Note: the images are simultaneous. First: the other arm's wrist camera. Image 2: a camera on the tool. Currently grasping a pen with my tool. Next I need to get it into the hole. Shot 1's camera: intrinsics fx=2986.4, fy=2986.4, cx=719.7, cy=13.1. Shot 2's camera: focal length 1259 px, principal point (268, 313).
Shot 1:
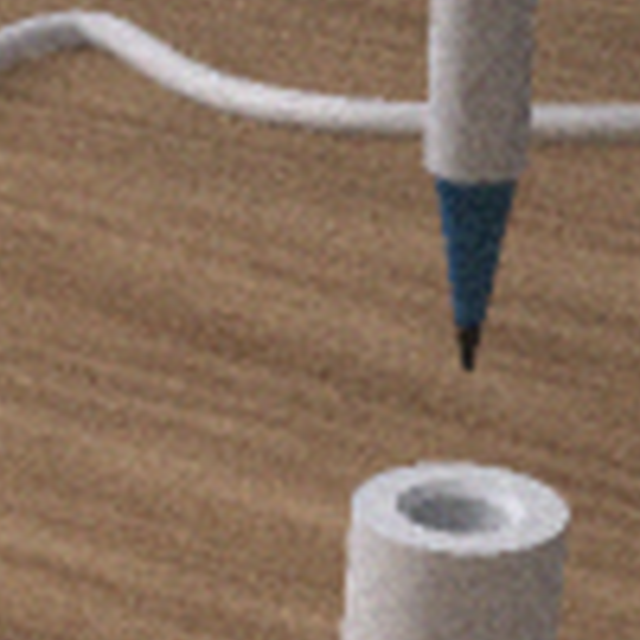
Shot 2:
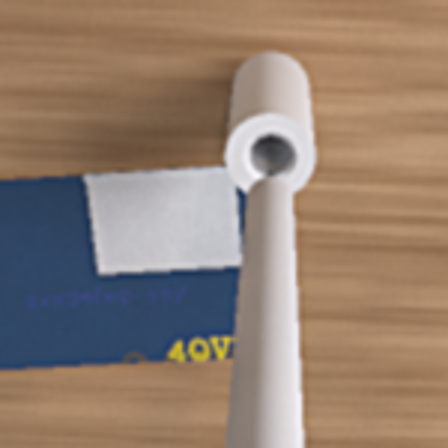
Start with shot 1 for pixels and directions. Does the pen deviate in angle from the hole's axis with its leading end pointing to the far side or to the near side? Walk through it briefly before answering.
Leading end at (467, 369)
30 mm back along its center line: (482, 35)
If it were straight, that would be at (495, 27)
The difference has a component of 7.8 px to the near side
At about 3.14 px/mm, that's 7.8 / 3.14 = 2.5 mm
Its back end leans asin(2.5 / 30) = 5° that way, so its leading end points to the far side
Answer: Far side
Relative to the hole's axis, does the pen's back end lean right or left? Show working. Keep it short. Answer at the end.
Leading end at (467, 369)
30 mm back along its center line: (482, 35)
If it were straight, that would be at (495, 27)
The difference has a component of 12.0 px left
At about 12.3 px/mm, that's 12.0 / 12.3 = 1.0 mm
Its back end leans asin(1.0 / 30) = 2° that way, so its leading end points right
Answer: Left
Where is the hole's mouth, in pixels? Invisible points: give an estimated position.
(460, 506)
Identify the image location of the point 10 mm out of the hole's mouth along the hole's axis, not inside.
(469, 397)
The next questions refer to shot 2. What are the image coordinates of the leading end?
(270, 173)
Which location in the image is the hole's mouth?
(270, 157)
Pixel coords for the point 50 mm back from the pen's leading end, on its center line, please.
(268, 249)
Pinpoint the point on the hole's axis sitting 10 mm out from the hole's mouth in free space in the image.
(270, 173)
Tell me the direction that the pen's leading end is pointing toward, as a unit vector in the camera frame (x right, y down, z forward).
[0.01, -0.35, 0.94]
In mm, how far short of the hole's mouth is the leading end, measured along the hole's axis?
12.8 mm
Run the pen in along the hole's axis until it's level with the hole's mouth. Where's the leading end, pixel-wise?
(270, 153)
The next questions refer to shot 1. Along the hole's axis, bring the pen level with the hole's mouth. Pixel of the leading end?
(456, 510)
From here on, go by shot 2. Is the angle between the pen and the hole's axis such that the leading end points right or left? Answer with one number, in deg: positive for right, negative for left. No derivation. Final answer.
0
